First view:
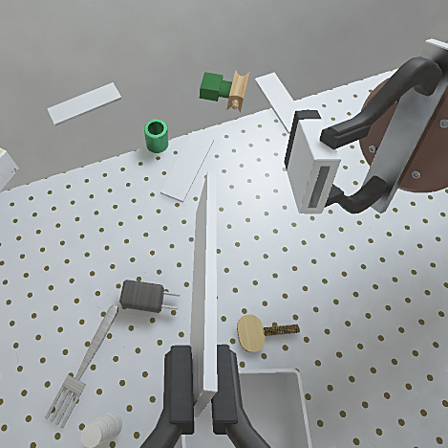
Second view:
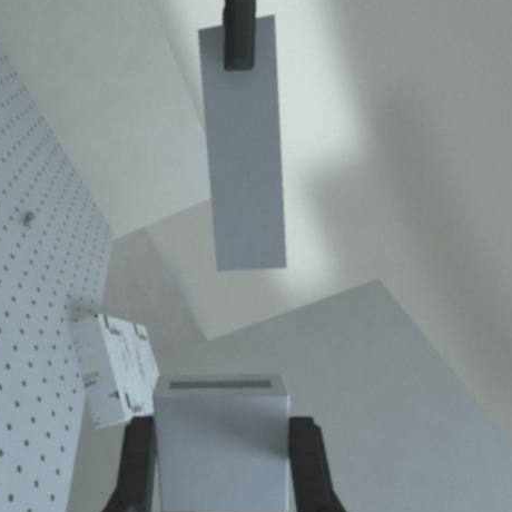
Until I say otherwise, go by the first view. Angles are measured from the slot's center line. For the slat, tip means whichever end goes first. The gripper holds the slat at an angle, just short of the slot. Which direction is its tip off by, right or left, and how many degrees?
Right, 3 degrees
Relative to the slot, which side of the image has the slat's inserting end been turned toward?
Right
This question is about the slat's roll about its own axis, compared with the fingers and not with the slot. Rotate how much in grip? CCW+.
+12°
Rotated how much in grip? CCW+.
-12°
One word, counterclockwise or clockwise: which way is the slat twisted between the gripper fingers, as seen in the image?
clockwise
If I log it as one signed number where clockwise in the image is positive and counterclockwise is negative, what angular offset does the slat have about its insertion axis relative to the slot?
10°
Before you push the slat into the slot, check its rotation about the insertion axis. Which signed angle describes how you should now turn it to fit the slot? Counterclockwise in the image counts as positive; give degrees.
+10°
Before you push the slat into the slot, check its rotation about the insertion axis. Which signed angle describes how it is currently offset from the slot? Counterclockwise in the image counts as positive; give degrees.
-10°
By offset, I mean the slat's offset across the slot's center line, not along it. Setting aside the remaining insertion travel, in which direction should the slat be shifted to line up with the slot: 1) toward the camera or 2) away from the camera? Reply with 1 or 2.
2
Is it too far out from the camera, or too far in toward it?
Too far in toward the camera, 30.4 mm.
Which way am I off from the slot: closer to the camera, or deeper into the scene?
Closer to the camera.
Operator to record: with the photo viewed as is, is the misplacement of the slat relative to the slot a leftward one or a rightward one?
Leftward
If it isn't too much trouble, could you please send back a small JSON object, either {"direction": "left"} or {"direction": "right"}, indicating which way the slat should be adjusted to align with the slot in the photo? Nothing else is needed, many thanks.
{"direction": "right"}
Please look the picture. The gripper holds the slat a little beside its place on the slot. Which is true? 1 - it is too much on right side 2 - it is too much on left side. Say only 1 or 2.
2
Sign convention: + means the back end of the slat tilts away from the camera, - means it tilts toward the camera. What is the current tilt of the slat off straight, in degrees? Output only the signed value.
+2
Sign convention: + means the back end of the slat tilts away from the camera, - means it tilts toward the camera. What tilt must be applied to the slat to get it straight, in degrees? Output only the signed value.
-2
